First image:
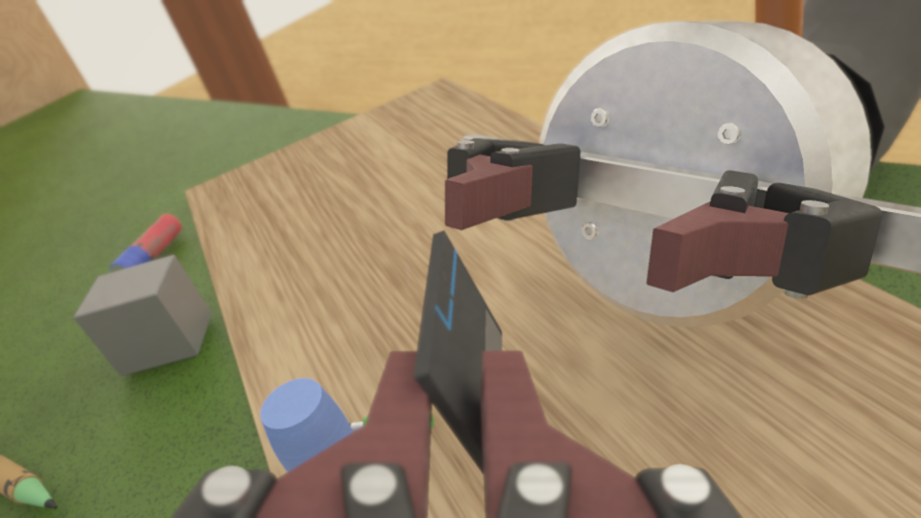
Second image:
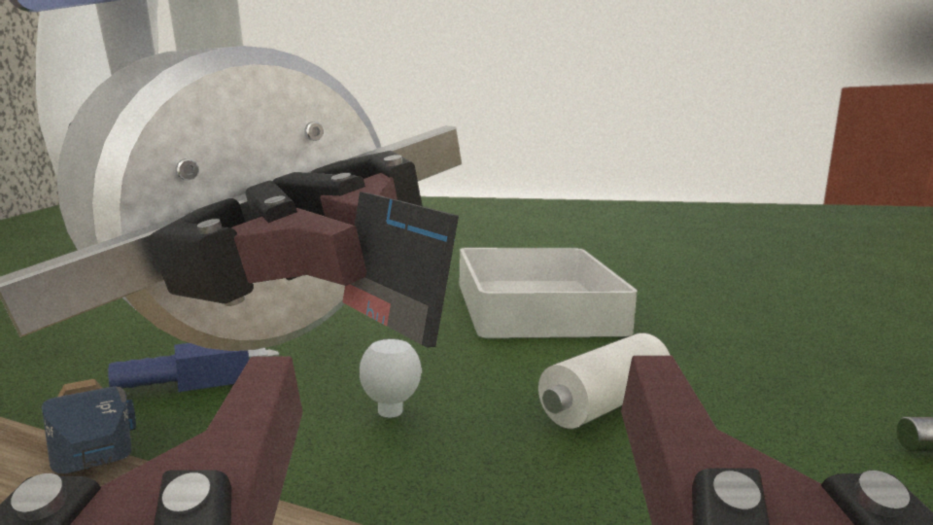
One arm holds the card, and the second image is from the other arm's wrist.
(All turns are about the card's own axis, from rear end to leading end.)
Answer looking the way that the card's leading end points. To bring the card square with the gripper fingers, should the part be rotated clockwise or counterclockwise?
clockwise
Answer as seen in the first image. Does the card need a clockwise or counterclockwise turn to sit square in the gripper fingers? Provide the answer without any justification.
clockwise
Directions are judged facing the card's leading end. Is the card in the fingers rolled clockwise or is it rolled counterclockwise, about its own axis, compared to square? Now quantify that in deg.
25 degrees clockwise
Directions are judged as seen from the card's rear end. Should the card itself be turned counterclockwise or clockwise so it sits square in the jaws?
clockwise
